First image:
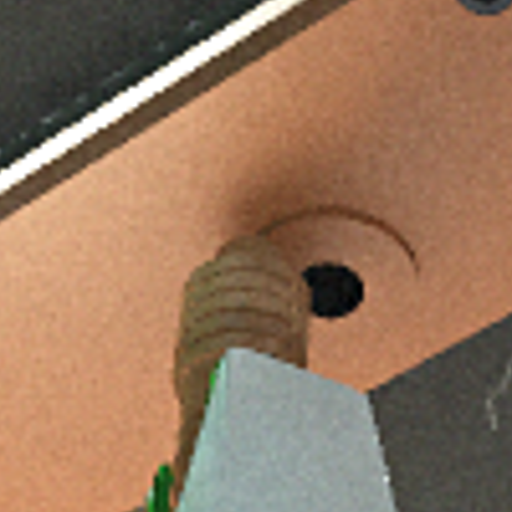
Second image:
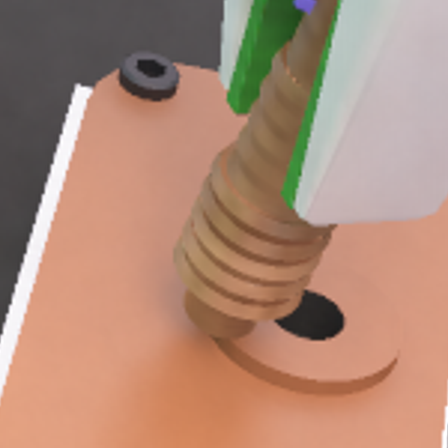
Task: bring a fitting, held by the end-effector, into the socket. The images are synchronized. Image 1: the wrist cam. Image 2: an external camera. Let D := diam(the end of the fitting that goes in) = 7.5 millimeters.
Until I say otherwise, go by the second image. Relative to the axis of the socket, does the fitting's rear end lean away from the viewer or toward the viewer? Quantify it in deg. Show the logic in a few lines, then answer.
Leading end at x=219, y=312
10 mm back along its center line: x=253, y=239
If it were straight, that would be at x=242, y=232
The difference has a component of 2.1 px toward the viewer
At about 6.32 px/mm, that's 2.1 / 6.32 = 0.3 mm
Its rear end leans asin(0.3 / 10) = 2° that way, so its leading end points away from the viewer
Final answer: Toward, 2 degrees

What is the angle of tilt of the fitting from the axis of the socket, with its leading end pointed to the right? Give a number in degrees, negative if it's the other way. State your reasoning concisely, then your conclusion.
Leading end at x=219, y=312
10 mm back along its center line: x=253, y=239
If it were straight, that would be at x=242, y=232
The difference has a component of 12.6 px to the right
At about 10.71 px/mm, that's 12.6 / 10.71 = 1.2 mm
Its rear end leans asin(1.2 / 10) = 7° that way, so its leading end points to the left
Final answer: -7

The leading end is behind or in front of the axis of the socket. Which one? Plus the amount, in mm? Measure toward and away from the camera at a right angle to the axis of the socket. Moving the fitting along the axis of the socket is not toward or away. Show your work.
The second image: leading end at x=219, y=312, socket at x=307, y=314
The first image: leading end at x=249, y=260, socket at x=328, y=291
Let g be the gap along the axis, d the offset away from the second image's camera, and s the offset to the right in the second image
s ≈ -8.1 mm
In the second image it looks -2.4 mm out along the axis: 0.79 g + 0.61 d + 0.01 s = -2.4
In the first image it looks -2.6 mm out along the axis: 0.63 g - 0.46 d + 0.63 s = -2.6
Solving: g = 0.6 mm, d = -4.6 mm
Final answer: In front, 4.6 mm
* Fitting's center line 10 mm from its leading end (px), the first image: x=244, y=331
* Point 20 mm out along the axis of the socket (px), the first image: x=318, y=424
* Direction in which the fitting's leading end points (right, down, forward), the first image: [-0.06, -0.59, 0.81]
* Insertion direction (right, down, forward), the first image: [-0.03, -0.49, 0.87]
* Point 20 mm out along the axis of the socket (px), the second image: x=357, y=154
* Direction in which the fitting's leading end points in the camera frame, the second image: [-0.42, 0.66, 0.62]
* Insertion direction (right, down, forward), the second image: [-0.32, 0.72, 0.61]
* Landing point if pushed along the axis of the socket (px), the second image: x=217, y=317
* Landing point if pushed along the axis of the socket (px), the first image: x=250, y=256

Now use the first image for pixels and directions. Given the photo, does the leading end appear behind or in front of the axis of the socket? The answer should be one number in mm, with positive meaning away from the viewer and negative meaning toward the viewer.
-3.4

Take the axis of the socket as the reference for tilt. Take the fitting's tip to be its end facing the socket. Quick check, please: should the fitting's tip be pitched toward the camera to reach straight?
No

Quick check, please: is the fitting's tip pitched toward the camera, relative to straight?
Yes
